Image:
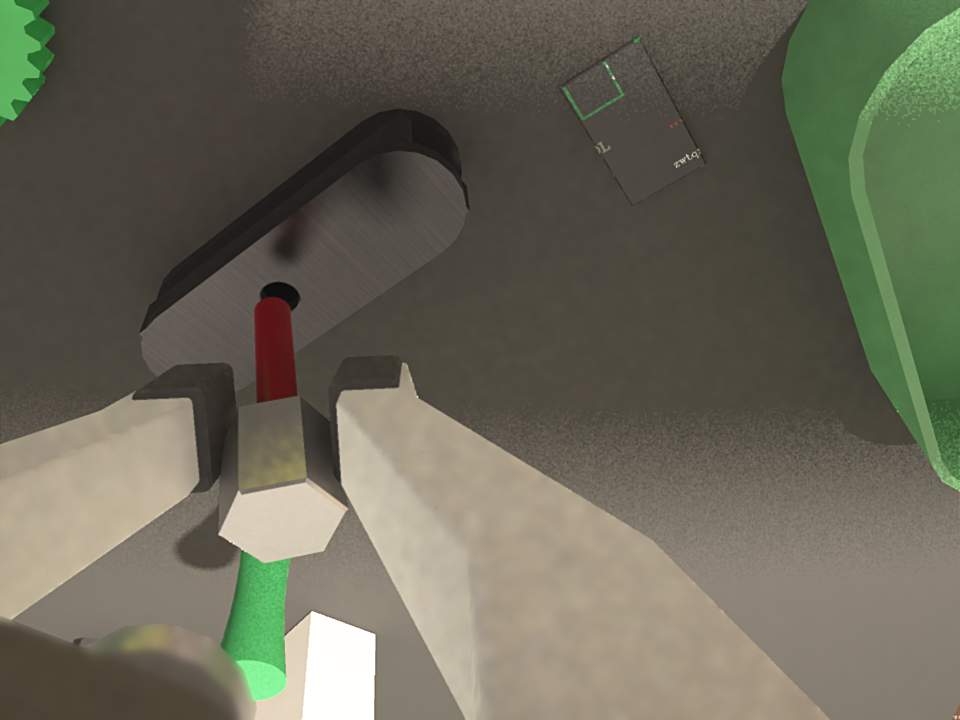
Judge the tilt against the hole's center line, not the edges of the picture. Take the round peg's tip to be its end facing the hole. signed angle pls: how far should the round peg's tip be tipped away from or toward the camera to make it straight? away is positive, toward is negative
-3°
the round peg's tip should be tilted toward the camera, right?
yes
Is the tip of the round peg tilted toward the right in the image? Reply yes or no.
no
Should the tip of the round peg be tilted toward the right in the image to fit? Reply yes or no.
yes
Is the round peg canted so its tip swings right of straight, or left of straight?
Left
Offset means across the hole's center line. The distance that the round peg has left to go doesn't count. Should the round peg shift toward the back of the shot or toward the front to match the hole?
Toward the back
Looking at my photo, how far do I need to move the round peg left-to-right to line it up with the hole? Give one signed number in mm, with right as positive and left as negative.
+1.1 mm
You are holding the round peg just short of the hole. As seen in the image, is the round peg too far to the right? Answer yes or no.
No
